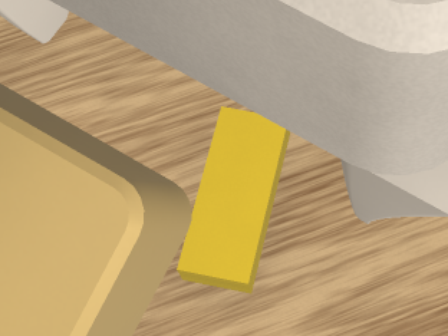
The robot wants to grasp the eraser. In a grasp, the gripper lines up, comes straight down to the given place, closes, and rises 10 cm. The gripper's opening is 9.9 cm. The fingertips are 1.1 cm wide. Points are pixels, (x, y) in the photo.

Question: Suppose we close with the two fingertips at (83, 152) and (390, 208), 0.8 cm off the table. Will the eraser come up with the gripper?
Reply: Yes
